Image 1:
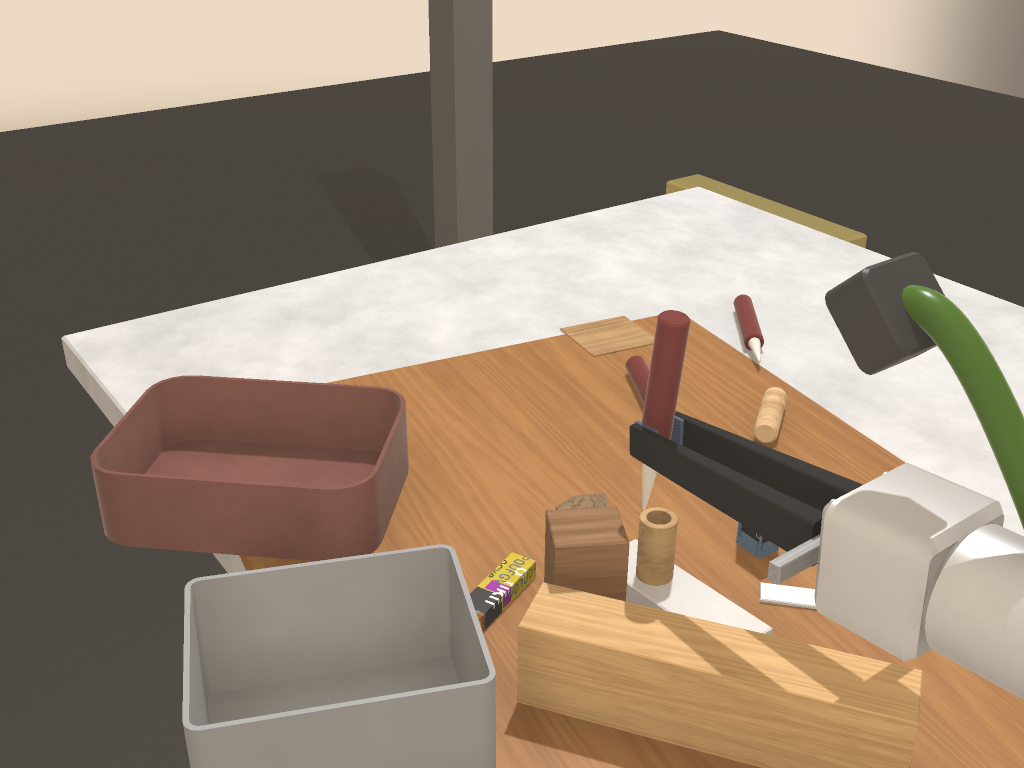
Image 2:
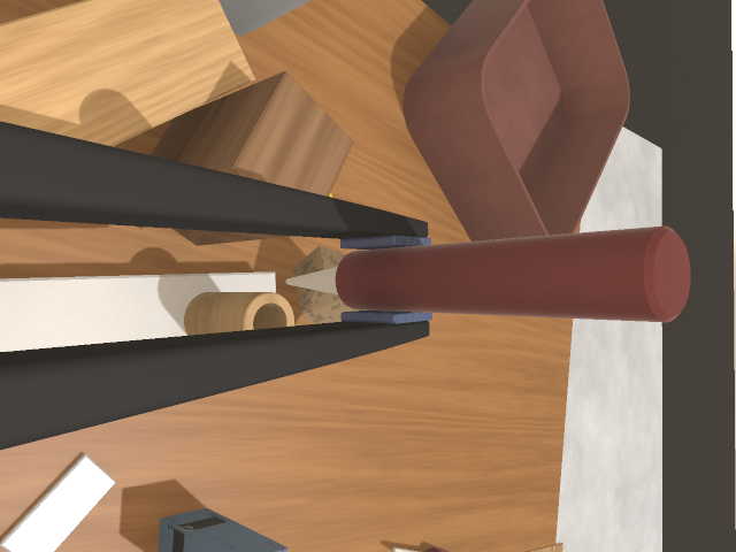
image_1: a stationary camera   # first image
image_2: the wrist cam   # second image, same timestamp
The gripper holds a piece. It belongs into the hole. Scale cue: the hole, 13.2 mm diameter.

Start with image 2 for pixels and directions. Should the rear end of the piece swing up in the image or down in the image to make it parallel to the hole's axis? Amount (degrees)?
0°

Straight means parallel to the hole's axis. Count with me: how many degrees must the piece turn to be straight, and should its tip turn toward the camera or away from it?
6 degrees, toward the camera.

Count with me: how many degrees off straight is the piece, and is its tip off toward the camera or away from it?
6 degrees, away from the camera.

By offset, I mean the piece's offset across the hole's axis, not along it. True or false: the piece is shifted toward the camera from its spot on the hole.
True

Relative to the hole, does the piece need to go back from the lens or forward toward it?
Back from the lens, 2 mm.

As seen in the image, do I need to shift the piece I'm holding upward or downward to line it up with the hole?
downward

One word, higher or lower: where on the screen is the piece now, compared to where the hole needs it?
higher

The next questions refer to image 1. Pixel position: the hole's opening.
(658, 517)

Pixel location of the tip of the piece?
(643, 509)

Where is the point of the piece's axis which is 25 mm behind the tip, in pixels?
(650, 469)

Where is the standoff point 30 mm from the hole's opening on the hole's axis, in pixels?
(662, 468)

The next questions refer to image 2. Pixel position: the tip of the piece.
(288, 281)

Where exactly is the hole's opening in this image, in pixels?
(270, 323)

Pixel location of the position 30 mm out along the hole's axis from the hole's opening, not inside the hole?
(334, 328)

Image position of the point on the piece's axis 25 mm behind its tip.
(338, 280)

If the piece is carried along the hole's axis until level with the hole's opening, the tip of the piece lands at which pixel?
(265, 281)

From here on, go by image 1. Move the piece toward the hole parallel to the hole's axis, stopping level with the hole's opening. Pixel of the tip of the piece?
(642, 527)

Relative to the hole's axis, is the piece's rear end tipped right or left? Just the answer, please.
right

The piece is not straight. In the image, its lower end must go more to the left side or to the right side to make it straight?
right
